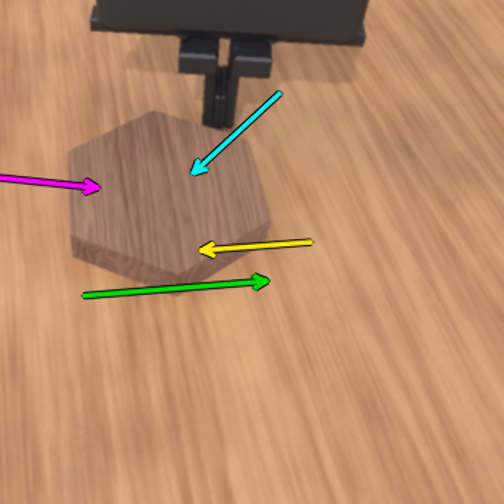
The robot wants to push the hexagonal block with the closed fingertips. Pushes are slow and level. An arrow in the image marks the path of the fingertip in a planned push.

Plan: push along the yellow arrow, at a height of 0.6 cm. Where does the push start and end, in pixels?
From [310, 242] to [201, 250]

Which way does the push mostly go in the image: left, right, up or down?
left

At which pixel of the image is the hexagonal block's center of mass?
[164, 195]

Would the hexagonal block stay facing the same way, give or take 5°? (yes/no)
no
